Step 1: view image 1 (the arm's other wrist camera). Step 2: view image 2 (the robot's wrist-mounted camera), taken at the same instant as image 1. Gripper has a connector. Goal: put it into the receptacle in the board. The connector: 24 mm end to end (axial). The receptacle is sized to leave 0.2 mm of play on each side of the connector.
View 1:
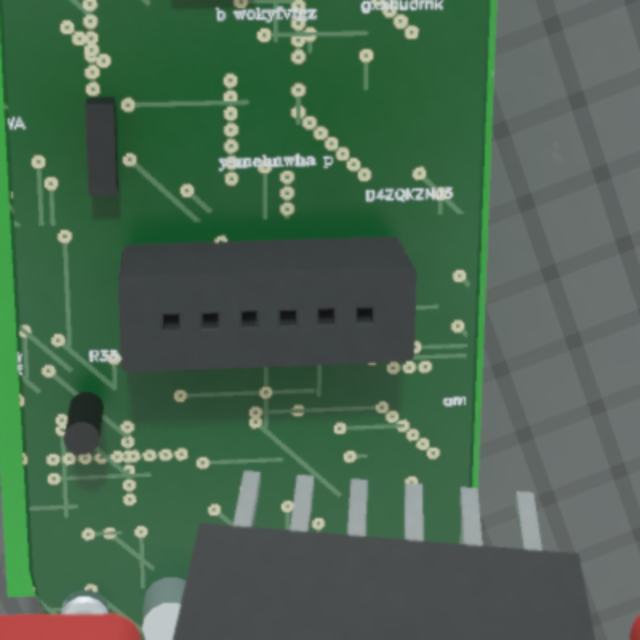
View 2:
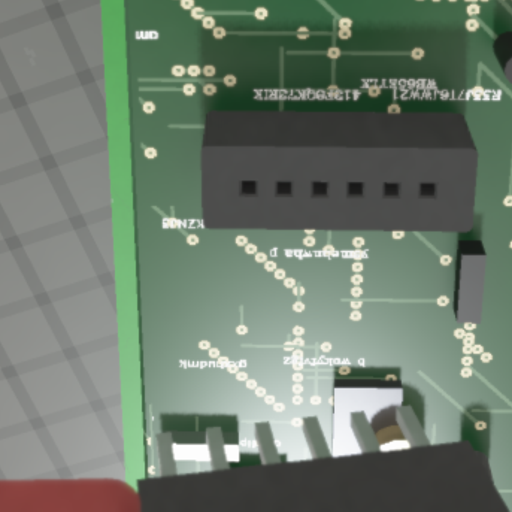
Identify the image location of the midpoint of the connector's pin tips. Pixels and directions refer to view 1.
(386, 488)

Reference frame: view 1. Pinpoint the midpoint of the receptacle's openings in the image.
(268, 319)

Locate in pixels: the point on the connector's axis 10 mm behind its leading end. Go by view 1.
(383, 609)

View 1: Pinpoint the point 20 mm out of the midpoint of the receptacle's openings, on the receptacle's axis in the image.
(290, 436)

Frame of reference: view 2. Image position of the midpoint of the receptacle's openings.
(337, 189)

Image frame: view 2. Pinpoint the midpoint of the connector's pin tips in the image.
(285, 425)

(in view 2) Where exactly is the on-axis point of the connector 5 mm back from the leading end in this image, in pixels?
(300, 471)

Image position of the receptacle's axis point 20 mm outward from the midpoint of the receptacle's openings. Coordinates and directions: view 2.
(351, 319)

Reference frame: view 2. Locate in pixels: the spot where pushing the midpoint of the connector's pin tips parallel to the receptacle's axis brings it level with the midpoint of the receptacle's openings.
(283, 204)

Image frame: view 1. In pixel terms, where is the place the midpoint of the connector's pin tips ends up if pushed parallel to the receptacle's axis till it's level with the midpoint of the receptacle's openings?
(327, 299)

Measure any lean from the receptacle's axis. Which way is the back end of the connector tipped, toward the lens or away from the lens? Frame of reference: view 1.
Away from the lens

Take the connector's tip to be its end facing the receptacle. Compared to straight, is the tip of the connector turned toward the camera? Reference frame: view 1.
Yes

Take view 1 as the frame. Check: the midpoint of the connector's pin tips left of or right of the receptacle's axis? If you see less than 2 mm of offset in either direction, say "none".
right

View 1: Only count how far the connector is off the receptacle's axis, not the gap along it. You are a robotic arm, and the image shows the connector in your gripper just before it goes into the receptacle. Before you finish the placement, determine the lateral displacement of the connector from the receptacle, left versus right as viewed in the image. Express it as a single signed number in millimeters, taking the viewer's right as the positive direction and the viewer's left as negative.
+6 mm

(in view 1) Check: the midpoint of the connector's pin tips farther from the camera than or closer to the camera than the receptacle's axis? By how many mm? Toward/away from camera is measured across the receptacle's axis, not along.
closer, 1 mm

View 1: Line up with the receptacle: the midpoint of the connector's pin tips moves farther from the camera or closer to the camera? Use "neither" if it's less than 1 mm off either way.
neither

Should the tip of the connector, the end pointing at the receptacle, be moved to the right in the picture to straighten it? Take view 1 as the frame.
No

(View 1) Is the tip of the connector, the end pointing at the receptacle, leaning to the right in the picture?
Yes
